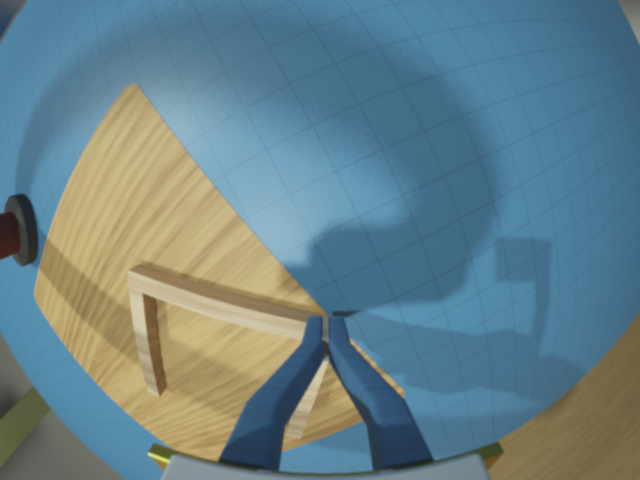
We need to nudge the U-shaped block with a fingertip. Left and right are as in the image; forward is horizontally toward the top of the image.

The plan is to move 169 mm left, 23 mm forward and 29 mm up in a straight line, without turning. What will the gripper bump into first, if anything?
Nothing
